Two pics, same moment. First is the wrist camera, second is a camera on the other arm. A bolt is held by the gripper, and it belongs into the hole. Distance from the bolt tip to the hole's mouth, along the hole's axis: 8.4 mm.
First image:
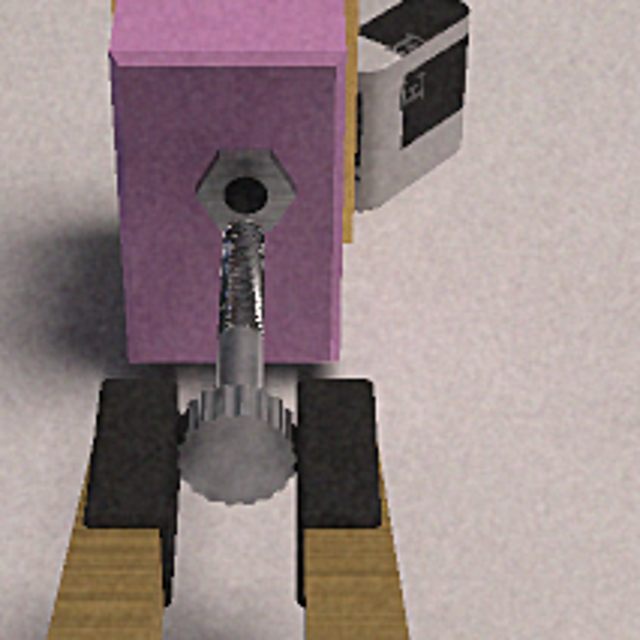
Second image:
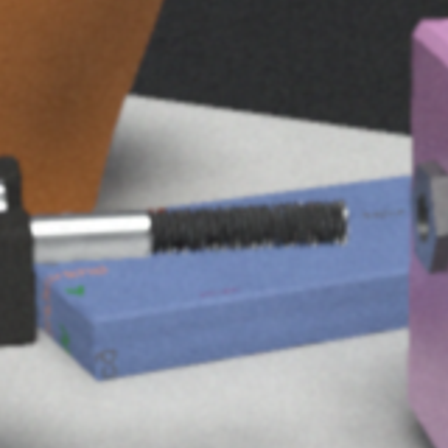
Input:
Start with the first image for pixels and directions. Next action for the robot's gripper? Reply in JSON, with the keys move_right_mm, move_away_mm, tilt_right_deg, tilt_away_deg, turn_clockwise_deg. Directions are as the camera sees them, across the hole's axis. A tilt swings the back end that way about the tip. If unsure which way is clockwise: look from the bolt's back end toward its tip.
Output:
{"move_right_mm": 0.0, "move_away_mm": 0.0, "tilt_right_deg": 0, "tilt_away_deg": 0, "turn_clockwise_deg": 0}
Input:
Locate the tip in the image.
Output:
(244, 235)
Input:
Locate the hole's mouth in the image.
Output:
(245, 195)
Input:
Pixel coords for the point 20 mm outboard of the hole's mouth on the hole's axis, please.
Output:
(242, 294)
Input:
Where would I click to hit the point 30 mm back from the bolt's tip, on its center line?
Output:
(238, 400)
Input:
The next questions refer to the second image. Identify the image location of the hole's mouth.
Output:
(422, 217)
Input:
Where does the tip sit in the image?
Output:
(344, 222)
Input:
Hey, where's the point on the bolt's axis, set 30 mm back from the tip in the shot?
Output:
(51, 238)
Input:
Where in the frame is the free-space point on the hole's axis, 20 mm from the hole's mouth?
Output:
(233, 228)
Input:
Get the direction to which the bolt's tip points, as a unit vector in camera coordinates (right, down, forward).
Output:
[0.97, -0.05, 0.24]
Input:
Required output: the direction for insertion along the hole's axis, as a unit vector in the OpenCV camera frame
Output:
[0.97, -0.05, 0.24]
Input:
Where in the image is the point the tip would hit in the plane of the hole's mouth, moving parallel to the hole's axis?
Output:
(422, 218)
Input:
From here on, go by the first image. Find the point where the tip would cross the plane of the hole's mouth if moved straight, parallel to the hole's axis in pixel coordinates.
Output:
(245, 195)
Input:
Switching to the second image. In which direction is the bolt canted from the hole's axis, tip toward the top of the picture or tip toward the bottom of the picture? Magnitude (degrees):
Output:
0°
